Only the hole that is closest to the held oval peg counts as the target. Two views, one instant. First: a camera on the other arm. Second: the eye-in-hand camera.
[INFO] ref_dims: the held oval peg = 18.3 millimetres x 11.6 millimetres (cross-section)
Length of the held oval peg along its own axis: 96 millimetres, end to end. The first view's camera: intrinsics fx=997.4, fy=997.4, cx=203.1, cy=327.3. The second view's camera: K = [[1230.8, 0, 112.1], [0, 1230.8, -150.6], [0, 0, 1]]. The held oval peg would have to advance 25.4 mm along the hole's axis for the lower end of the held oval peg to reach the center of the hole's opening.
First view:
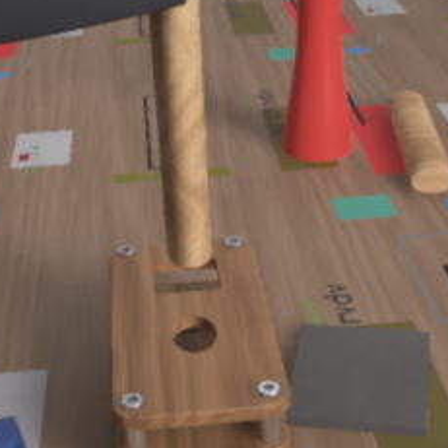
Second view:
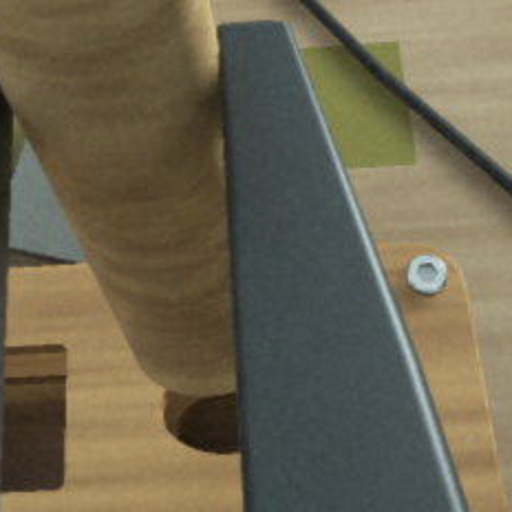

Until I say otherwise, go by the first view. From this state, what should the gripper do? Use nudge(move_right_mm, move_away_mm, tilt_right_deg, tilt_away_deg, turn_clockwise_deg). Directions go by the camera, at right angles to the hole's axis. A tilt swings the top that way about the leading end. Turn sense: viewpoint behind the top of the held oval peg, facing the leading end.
nudge(-0.1, 0.0, 0, 0, 0)
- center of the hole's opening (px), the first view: (194, 333)
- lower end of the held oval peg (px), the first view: (189, 252)
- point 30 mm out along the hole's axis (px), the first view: (188, 237)
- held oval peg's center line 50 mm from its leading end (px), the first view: (177, 67)
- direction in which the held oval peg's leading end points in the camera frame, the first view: [0.05, 0.84, 0.53]
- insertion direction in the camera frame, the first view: [0.05, 0.84, 0.53]
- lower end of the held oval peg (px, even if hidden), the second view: (206, 348)
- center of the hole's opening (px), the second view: (226, 406)
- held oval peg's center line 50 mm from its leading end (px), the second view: (149, 183)
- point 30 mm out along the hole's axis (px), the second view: (202, 337)
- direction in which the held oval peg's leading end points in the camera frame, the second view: [0.17, 0.63, 0.76]
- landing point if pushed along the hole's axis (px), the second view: (226, 405)
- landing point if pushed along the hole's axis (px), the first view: (194, 333)
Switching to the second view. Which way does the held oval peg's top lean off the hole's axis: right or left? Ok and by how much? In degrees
0°
